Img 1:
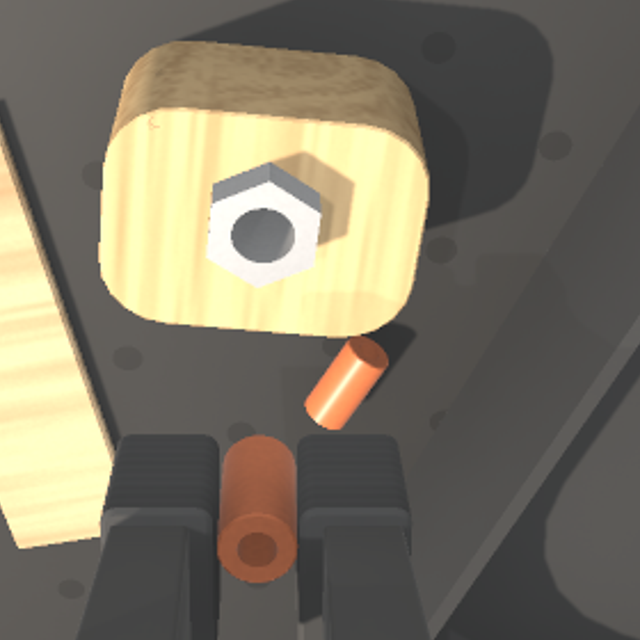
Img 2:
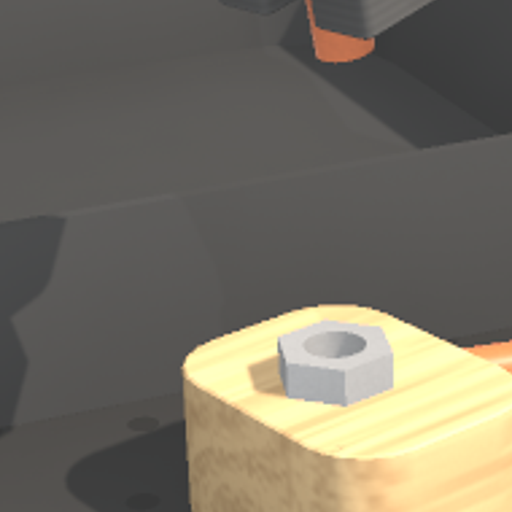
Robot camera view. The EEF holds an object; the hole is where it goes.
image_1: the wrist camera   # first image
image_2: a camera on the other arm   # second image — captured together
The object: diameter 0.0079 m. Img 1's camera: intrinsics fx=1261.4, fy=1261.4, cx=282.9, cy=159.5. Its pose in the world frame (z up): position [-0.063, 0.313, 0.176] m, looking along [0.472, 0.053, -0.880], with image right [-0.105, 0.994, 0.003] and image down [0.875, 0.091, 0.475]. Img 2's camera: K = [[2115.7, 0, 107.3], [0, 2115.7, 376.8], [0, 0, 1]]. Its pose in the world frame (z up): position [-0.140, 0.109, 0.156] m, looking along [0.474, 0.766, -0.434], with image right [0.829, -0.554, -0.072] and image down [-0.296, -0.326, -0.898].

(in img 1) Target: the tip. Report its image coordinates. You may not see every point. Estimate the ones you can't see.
(259, 467)
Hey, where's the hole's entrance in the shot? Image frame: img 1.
(263, 236)
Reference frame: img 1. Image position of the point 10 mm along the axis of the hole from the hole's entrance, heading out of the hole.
(262, 276)
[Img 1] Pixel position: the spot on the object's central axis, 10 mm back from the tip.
(257, 520)
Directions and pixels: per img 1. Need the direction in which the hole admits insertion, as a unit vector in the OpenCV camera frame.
[0.00, -0.48, 0.88]
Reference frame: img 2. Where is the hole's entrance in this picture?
(334, 344)
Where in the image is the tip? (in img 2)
(345, 48)
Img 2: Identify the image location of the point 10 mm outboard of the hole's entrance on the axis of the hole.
(332, 278)
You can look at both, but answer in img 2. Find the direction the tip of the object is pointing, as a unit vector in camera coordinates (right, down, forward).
[0.22, 0.82, 0.53]
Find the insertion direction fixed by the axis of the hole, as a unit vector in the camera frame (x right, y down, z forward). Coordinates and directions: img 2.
[0.07, 0.90, 0.43]
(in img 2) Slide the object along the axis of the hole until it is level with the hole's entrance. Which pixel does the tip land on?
(352, 336)
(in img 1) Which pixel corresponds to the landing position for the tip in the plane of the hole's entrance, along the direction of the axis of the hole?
(263, 257)
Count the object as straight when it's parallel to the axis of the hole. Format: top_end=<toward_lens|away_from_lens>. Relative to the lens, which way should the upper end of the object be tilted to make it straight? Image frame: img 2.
top_end=away_from_lens
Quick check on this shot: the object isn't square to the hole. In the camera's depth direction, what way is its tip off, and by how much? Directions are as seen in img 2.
Away from the camera, 7.7°
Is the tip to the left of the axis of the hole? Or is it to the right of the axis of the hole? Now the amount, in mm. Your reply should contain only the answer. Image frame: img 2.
2 mm right
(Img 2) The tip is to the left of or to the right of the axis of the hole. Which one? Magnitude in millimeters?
2 mm right
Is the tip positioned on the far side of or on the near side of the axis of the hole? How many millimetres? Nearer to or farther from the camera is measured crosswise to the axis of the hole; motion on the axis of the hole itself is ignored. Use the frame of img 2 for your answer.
2 mm to the far side
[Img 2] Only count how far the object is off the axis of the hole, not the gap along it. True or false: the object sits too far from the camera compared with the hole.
True
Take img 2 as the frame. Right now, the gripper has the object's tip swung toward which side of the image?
Right
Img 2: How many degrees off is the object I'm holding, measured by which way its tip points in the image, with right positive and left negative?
7.9°
